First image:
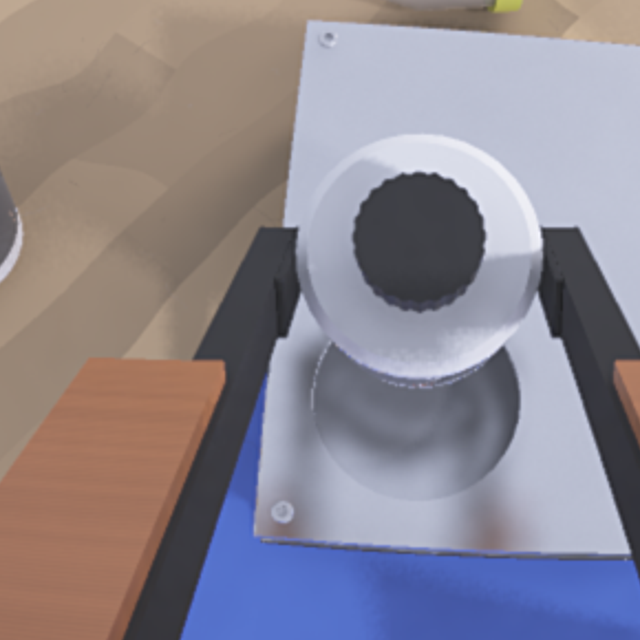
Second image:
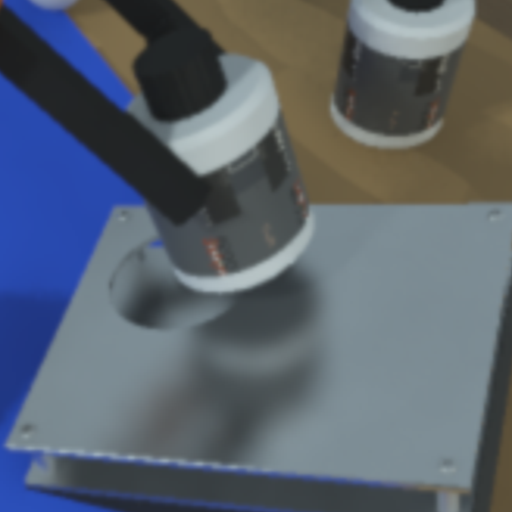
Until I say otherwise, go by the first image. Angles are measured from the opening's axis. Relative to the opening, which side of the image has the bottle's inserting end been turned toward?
Right
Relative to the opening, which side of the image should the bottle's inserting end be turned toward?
Left
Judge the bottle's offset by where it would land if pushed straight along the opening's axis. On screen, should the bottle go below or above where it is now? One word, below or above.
below
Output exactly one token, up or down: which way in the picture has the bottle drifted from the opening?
up
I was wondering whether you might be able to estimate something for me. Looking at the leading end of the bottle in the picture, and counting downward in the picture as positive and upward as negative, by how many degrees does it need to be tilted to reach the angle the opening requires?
+9°
